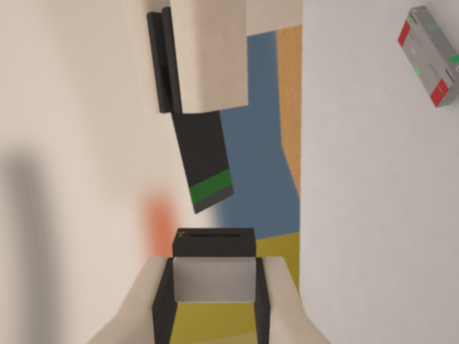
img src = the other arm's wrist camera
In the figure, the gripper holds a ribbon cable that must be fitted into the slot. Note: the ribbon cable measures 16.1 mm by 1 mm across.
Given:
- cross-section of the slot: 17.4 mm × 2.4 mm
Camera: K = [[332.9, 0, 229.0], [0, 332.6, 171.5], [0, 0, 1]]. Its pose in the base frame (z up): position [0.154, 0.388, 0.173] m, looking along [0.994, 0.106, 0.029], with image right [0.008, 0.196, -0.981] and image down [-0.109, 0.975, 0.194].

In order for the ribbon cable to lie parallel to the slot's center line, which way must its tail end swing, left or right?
Right
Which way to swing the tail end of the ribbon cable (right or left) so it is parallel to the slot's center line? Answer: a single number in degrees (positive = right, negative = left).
9.5
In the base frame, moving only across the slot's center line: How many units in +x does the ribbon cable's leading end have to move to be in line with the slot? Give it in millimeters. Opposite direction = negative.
0.3
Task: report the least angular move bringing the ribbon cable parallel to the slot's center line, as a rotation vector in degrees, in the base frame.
[9, -3, 10]
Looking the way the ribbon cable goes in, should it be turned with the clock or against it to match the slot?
With it
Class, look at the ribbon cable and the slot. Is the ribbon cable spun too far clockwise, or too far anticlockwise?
anticlockwise
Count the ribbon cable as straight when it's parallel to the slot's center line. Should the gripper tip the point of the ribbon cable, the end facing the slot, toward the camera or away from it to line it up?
Toward the camera
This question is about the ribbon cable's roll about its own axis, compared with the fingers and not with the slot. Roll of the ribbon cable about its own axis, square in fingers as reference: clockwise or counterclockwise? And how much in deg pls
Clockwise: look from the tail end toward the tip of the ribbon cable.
Clockwise, 13.8°
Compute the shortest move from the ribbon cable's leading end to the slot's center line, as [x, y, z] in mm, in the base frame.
[0.3, -0.1, 0.1]
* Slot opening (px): [215, 235]
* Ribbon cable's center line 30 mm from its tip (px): [197, 118]
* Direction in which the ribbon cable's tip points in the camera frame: [0.16, 0.89, 0.43]
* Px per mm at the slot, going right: 2.9
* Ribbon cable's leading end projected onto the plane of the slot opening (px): [215, 235]
